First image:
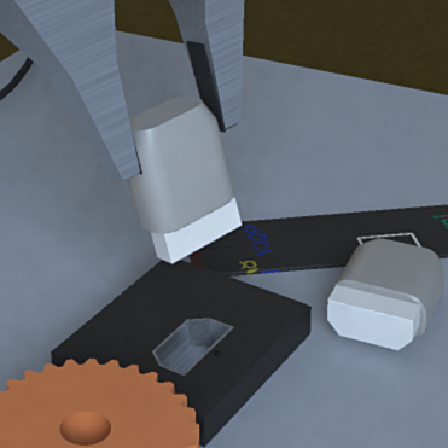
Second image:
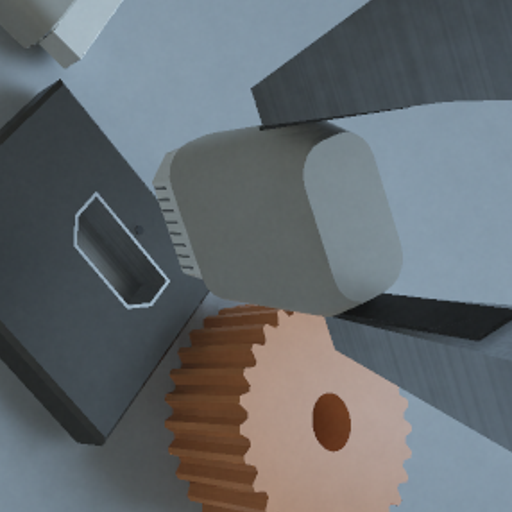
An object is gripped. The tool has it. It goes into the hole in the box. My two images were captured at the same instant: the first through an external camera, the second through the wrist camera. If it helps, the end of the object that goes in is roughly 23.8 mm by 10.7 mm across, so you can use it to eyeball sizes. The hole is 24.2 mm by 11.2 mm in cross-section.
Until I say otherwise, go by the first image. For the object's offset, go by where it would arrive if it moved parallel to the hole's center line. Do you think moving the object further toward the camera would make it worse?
No

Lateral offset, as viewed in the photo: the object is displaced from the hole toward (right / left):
Right

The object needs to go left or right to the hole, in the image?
Left

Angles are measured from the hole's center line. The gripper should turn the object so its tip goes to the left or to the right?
So the tip goes to the left.

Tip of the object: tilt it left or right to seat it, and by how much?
Left by 13°

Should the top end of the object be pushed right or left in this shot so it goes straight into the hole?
Right.

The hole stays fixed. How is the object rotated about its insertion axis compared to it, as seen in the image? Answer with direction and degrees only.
clockwise 20 degrees

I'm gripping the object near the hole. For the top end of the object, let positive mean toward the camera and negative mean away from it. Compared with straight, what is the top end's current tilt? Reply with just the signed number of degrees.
-5

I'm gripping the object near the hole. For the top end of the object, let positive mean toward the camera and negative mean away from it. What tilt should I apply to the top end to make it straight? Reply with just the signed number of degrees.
5
